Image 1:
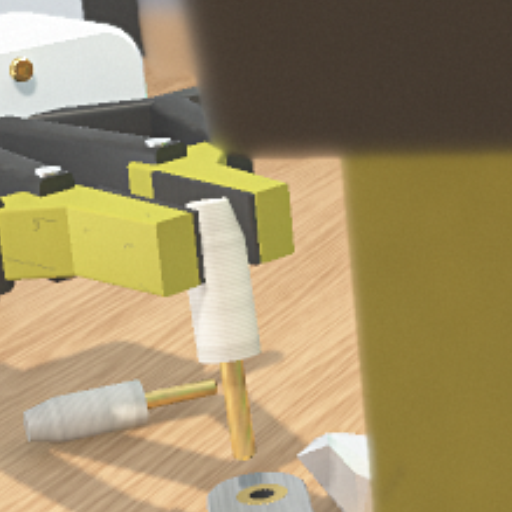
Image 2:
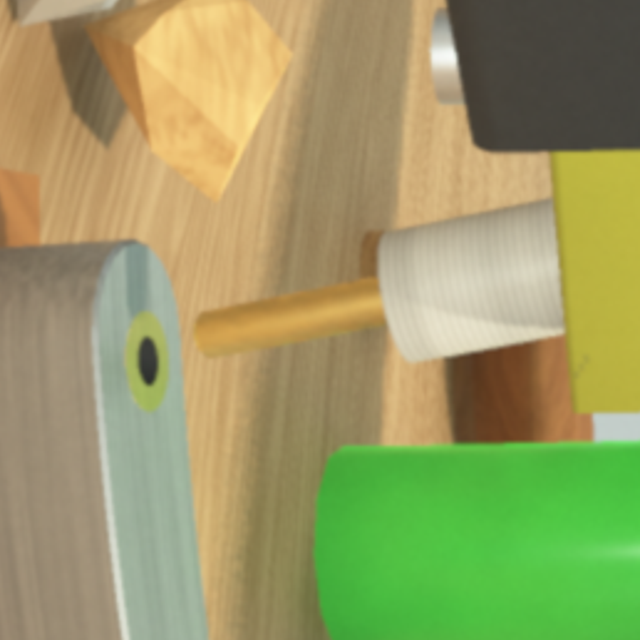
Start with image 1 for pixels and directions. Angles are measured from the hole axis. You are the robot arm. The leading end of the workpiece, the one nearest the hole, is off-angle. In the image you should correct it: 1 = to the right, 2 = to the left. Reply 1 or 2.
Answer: 2
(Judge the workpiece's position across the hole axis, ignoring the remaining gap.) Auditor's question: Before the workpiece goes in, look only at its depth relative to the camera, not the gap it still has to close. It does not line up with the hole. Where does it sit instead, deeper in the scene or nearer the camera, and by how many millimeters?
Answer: Deeper in the scene, 2.0 mm
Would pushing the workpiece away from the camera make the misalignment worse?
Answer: Yes
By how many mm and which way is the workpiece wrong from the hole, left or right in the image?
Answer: 2.1 mm left
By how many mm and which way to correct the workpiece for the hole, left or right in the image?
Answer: 2.1 mm right
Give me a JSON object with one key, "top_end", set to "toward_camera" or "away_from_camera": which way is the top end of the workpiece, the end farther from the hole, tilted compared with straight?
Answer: {"top_end": "away_from_camera"}
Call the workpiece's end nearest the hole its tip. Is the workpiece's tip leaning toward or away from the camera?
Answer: It's leaning toward the camera.
